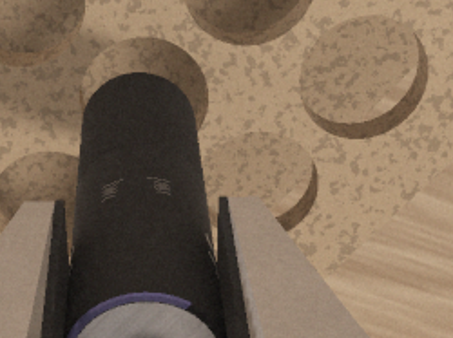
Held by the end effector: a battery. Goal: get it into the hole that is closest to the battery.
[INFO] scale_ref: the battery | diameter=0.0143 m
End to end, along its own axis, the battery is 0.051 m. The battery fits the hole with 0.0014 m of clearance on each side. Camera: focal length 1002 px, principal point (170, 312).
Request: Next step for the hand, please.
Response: It's lined up and straight, so slide it straight in.

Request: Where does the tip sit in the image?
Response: (138, 125)

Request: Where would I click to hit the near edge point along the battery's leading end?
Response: (137, 71)

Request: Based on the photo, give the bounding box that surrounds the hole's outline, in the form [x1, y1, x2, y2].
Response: [79, 36, 208, 158]

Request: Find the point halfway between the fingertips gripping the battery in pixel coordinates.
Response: (143, 274)

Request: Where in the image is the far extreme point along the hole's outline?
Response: (146, 158)

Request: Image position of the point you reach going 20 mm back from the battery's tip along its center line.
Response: (141, 199)

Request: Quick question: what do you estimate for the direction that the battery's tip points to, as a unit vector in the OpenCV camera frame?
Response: [-0.04, -0.56, 0.83]

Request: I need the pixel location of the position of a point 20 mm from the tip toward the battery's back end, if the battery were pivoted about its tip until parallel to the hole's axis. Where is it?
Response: (140, 198)

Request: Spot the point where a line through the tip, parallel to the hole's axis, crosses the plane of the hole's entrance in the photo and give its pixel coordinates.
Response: (138, 100)
